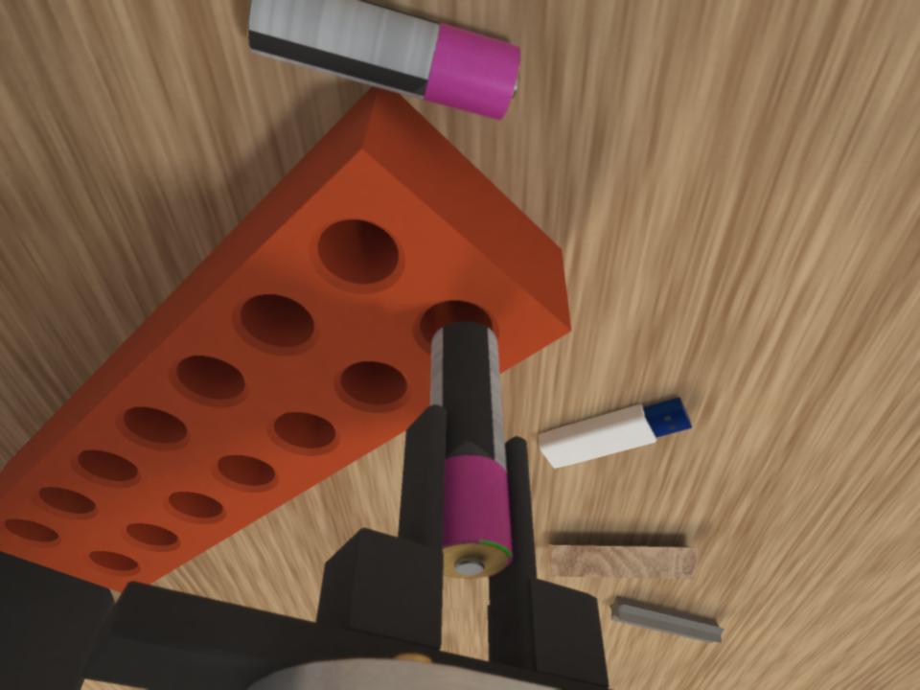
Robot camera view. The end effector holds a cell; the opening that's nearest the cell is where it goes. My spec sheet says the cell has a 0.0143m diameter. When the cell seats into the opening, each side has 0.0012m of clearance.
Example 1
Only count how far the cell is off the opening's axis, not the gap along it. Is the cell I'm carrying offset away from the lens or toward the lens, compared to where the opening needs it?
It's offset toward the lens.
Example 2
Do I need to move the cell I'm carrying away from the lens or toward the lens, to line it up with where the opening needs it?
I need to move it away from the lens.
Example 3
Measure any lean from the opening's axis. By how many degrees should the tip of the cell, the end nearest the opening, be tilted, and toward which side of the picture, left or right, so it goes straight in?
3° to the right
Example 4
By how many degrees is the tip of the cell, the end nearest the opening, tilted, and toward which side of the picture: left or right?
3° to the left
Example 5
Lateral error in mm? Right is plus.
2.0 mm
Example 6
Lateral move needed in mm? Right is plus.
-2.0 mm
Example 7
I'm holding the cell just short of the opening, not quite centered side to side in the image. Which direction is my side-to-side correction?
Leftward.
